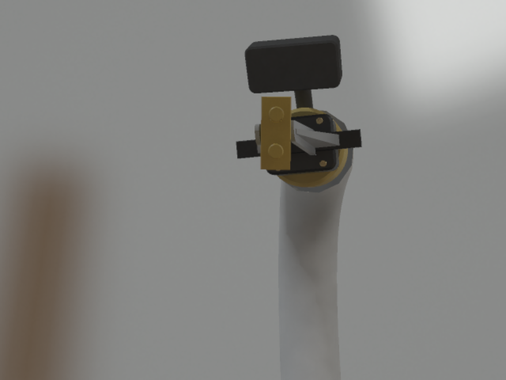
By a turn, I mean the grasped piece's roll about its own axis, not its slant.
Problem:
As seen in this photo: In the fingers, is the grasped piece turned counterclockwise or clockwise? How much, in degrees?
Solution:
6.4° clockwise
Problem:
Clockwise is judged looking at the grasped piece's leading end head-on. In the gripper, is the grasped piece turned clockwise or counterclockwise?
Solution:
clockwise
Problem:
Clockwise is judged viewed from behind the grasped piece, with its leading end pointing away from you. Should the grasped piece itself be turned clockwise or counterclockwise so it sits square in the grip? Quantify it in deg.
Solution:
6.4° clockwise
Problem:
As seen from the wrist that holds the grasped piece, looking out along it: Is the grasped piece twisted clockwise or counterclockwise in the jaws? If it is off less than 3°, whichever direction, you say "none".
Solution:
counterclockwise
